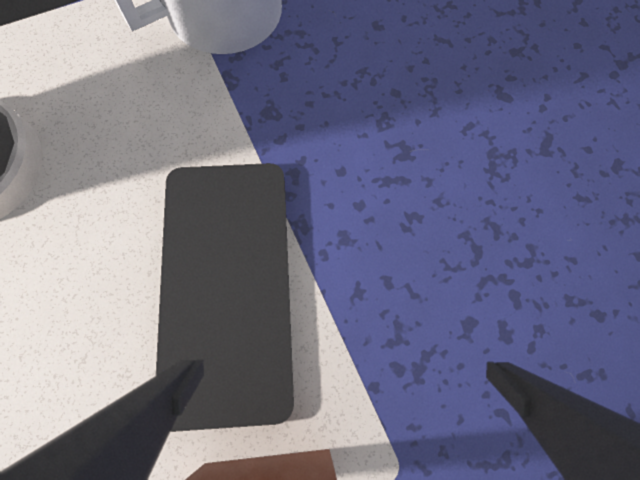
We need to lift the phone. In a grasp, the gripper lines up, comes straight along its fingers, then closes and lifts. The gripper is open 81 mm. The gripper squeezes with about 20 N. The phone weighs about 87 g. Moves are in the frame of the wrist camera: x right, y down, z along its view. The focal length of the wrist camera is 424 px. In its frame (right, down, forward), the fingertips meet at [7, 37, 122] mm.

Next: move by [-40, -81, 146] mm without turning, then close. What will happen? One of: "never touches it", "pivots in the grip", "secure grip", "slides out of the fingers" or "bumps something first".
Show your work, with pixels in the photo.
Open fingertips: [203, 169] and [332, 171]
Their height above the table: 13 mm
Way in: clear.
Between the pads: nothing. They close 3 mm short of it.
Answer: never touches it
